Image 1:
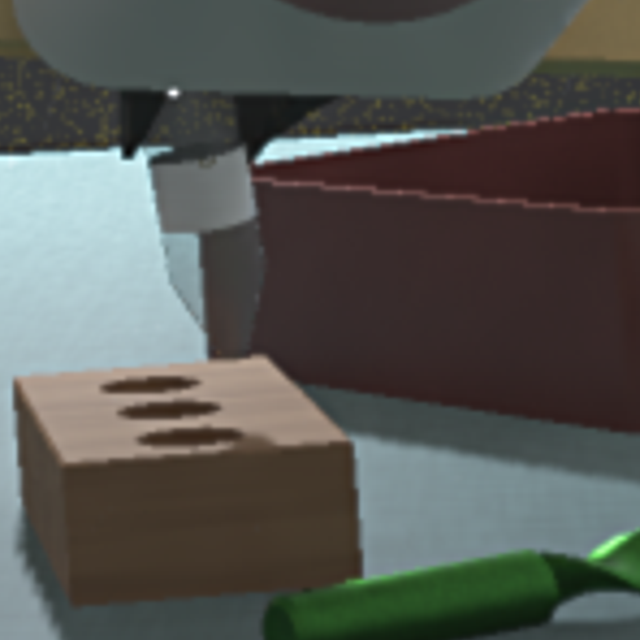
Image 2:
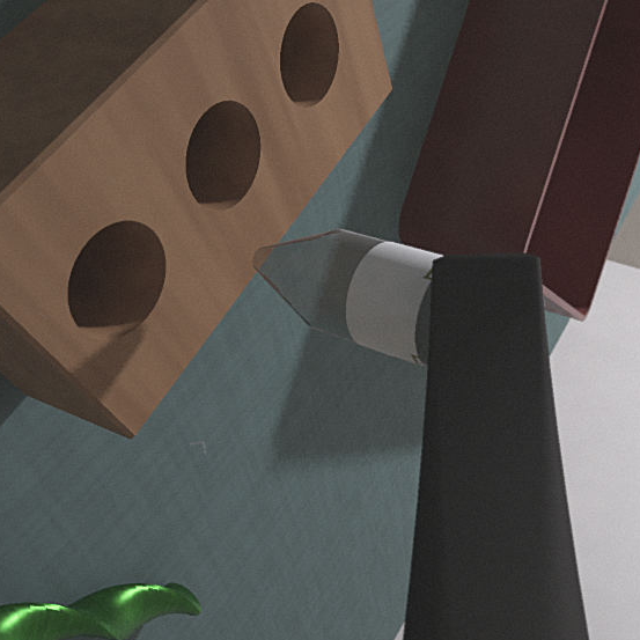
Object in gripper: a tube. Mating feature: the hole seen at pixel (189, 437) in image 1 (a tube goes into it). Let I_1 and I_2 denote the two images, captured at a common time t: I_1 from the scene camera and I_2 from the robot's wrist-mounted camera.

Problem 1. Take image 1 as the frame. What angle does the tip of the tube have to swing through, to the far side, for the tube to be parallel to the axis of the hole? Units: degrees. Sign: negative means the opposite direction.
-4

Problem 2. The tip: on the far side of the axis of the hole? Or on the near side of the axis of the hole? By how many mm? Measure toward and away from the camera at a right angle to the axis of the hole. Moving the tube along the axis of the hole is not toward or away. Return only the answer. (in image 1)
17.0 mm to the far side

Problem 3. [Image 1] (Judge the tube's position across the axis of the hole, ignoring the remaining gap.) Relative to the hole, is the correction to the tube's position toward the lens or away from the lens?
Toward the lens

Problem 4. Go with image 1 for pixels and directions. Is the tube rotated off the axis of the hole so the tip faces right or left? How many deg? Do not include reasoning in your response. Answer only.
6 deg right
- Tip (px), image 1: (233, 358)
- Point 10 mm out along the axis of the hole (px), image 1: (185, 373)
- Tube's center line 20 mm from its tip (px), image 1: (211, 236)
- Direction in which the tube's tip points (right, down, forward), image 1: [0.20, 0.97, 0.11]
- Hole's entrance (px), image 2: (120, 280)
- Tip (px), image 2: (261, 259)
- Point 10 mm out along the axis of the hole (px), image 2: (178, 301)
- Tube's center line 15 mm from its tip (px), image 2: (338, 282)
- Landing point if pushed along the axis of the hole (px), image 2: (213, 243)
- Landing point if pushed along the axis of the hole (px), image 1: (237, 415)
